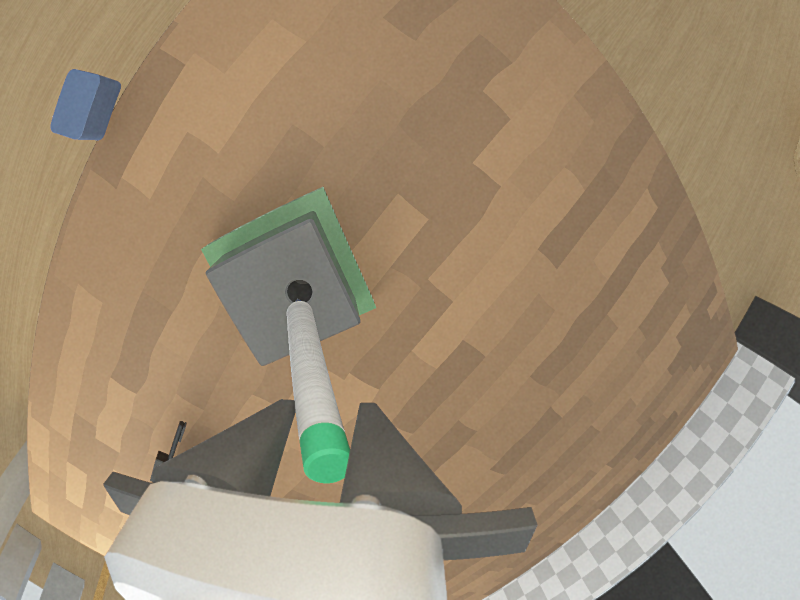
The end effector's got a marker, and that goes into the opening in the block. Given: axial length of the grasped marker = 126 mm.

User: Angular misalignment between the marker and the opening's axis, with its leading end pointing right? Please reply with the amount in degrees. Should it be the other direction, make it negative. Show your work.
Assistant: Leading end at (297, 299)
50 mm back along its center line: (303, 340)
If it were straight, that would be at (290, 340)
The difference has a component of 13.0 px right
At about 2.28 px/mm, that's 13.0 / 2.28 = 5.7 mm
Its tail end leans asin(5.7 / 50) = 7° that way, so its leading end points left
Final answer: -7
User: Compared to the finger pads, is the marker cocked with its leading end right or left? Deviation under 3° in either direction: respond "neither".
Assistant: Left
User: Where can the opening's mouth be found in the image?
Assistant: (299, 292)
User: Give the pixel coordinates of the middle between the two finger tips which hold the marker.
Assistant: (327, 406)
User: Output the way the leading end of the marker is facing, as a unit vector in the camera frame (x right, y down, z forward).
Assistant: [-0.31, -0.36, 0.88]
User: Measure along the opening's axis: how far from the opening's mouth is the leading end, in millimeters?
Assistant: 15.1 mm
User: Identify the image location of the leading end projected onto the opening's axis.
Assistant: (297, 301)
